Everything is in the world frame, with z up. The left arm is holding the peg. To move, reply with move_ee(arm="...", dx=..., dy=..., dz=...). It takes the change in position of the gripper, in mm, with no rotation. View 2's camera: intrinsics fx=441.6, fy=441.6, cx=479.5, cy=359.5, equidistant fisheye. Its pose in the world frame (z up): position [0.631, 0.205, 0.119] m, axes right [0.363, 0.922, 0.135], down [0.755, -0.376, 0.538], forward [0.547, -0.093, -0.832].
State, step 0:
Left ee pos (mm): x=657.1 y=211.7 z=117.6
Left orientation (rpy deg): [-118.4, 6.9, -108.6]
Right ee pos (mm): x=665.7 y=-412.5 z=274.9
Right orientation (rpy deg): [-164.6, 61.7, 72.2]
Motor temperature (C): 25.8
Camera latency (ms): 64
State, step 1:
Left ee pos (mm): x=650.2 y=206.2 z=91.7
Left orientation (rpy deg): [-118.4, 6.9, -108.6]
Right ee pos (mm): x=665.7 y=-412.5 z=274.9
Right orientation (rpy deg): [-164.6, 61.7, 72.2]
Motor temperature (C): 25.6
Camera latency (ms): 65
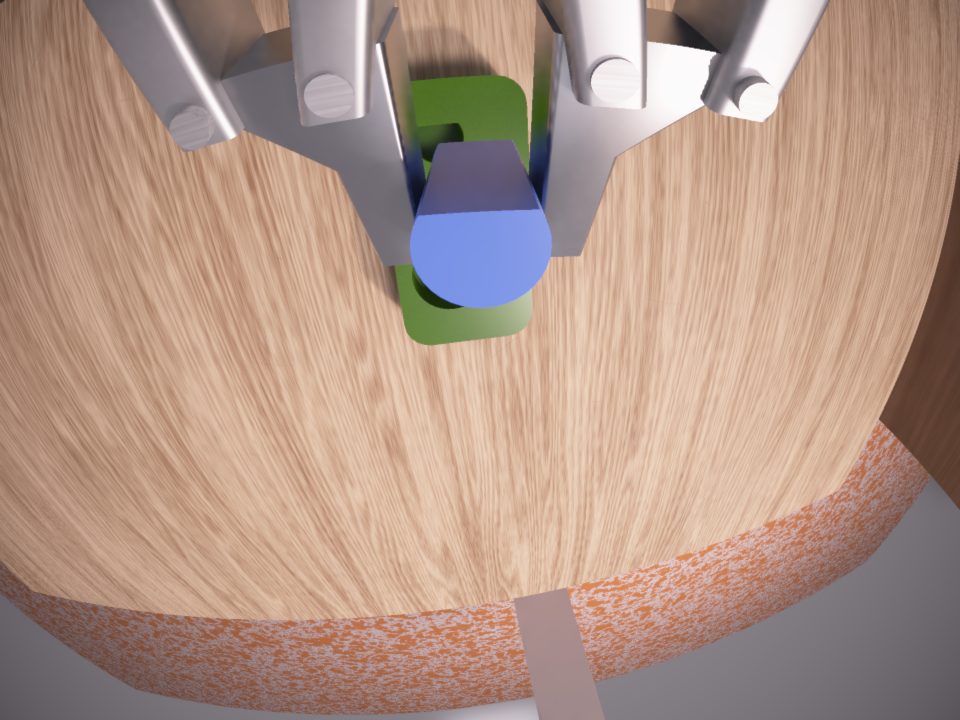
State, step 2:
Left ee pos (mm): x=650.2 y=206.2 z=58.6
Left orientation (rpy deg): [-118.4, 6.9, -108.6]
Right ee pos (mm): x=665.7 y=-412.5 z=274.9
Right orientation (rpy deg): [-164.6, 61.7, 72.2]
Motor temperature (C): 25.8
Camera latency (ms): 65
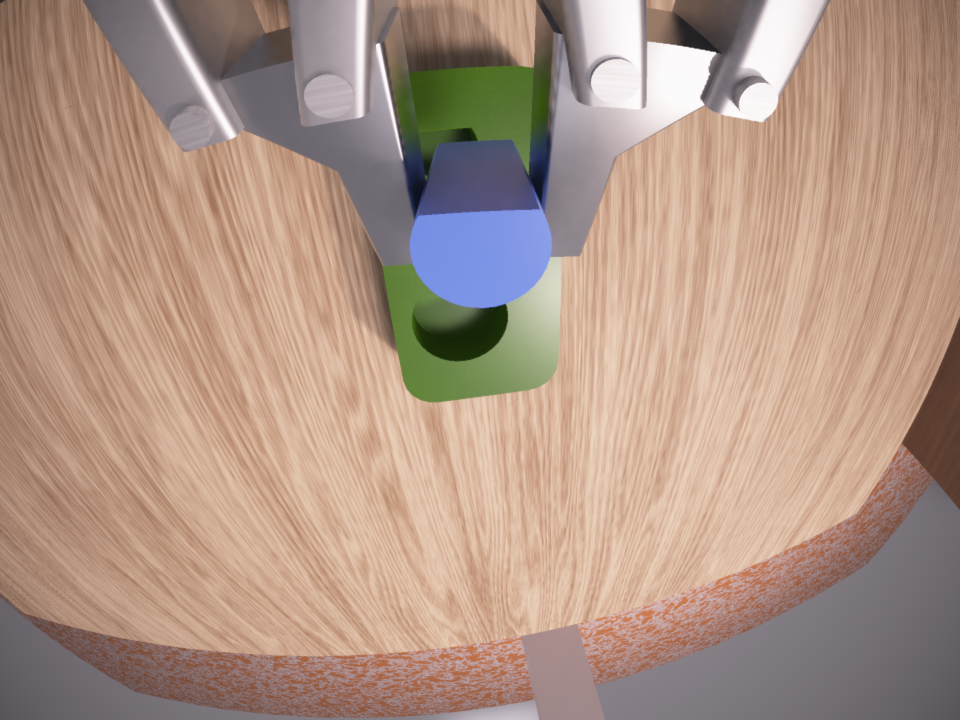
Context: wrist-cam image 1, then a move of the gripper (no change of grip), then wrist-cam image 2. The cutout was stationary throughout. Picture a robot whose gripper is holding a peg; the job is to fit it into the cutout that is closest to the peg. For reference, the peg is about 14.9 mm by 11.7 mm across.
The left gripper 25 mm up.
move_ee(arm="left", dx=0.0, dy=0.0, dz=25.0)

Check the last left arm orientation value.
[-118.4, 6.9, -108.6]
